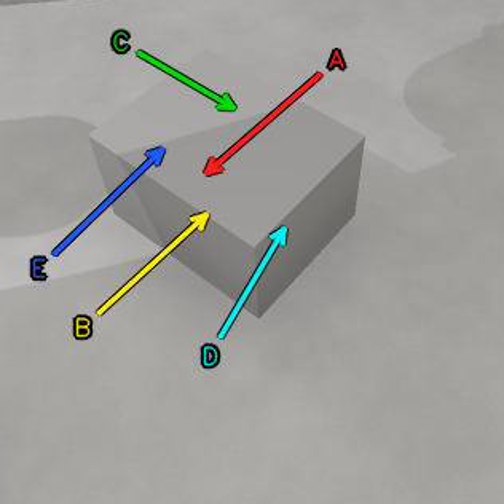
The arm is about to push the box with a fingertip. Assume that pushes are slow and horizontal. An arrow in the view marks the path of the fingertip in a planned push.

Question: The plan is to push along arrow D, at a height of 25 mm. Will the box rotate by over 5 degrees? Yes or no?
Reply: Yes
